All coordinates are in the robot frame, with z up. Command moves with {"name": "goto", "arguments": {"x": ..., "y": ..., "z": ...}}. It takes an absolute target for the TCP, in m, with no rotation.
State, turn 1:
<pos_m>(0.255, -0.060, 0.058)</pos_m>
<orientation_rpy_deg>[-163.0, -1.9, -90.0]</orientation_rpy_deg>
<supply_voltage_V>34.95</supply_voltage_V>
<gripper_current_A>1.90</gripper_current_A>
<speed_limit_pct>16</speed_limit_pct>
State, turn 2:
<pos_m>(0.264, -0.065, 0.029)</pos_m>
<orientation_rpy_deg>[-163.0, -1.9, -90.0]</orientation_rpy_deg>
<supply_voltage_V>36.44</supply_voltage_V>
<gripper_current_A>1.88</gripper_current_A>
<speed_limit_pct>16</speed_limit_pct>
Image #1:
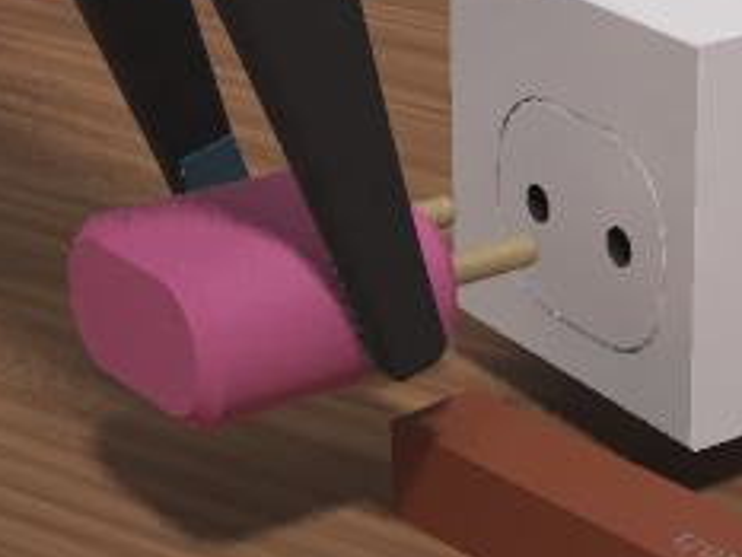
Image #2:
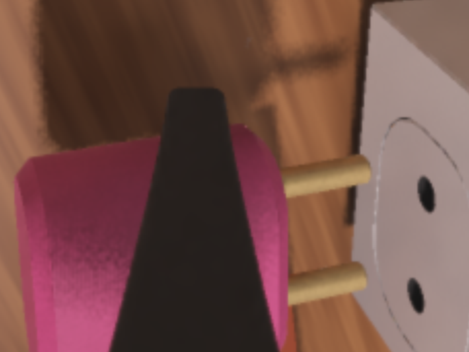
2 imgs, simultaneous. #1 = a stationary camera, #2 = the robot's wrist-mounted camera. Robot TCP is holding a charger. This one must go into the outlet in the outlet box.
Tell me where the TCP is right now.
(0.264, -0.065, 0.029)
